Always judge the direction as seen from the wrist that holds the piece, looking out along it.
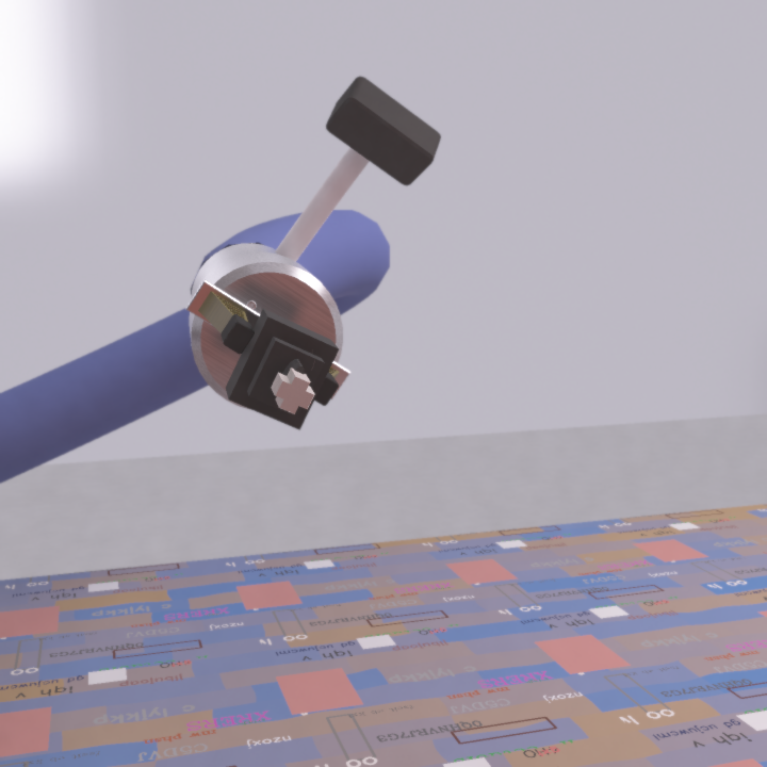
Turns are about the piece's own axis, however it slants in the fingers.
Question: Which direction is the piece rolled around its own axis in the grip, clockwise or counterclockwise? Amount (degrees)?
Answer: Clockwise, 8°
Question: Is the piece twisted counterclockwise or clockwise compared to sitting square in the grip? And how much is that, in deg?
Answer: Clockwise, 8°
